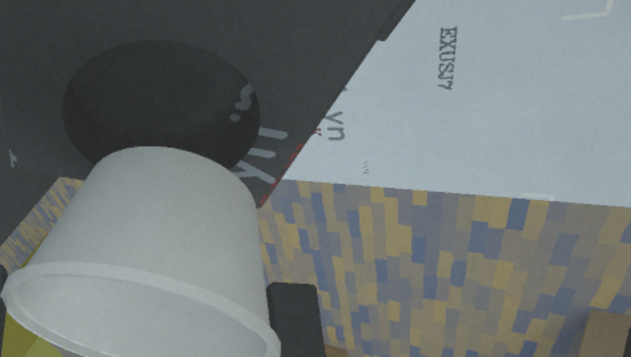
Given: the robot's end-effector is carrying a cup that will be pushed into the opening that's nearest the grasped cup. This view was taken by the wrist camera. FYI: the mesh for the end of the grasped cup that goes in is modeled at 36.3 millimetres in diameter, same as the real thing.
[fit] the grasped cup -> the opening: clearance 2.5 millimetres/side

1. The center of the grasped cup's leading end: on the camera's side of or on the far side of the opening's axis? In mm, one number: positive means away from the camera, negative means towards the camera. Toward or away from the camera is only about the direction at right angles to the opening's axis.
8

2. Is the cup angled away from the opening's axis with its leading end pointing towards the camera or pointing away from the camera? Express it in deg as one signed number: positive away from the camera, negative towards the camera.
-1

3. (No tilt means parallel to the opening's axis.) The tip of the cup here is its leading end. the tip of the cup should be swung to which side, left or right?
left
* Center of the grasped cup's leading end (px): [170, 205]
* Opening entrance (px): [160, 127]
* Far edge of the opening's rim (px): [157, 186]
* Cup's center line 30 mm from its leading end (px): [139, 335]
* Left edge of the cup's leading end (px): [89, 189]
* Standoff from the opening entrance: 14 mm
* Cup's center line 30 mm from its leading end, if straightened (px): [162, 337]
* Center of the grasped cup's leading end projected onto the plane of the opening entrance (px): [174, 153]
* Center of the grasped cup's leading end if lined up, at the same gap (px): [156, 182]
